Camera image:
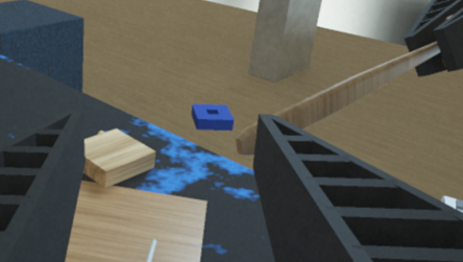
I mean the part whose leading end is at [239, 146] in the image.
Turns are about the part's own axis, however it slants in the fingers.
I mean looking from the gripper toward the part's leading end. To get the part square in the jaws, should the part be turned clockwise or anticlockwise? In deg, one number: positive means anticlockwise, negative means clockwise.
-23.4
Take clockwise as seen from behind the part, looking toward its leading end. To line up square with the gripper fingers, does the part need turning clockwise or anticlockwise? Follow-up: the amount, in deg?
Clockwise, 23.4°
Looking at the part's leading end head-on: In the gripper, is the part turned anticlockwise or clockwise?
Clockwise
